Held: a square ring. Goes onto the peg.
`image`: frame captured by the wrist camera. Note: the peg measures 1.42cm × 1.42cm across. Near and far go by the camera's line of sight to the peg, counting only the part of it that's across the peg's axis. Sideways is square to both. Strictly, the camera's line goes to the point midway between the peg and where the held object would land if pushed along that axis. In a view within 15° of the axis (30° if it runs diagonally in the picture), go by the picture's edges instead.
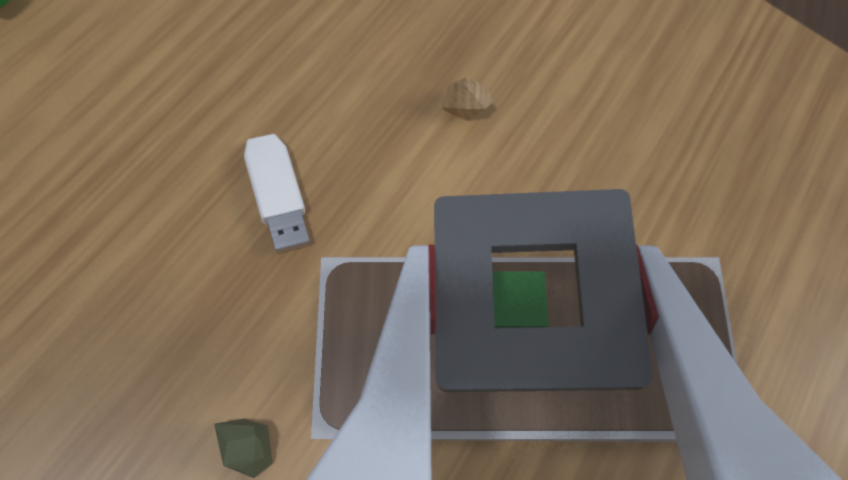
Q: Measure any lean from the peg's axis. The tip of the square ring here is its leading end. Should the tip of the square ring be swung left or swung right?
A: It should be swung left.
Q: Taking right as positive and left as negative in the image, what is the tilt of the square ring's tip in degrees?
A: 5°
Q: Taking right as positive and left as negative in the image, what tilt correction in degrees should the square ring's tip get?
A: -5°
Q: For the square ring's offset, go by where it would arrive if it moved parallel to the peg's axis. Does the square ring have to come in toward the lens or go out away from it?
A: out
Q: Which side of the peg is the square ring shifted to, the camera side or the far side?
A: The camera side, 4.2 mm.
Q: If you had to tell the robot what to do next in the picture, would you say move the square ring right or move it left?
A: I'd say move it left.
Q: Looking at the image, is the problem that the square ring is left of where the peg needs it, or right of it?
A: It's right of it.
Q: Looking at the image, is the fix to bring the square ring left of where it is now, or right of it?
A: The fix is to bring it left.
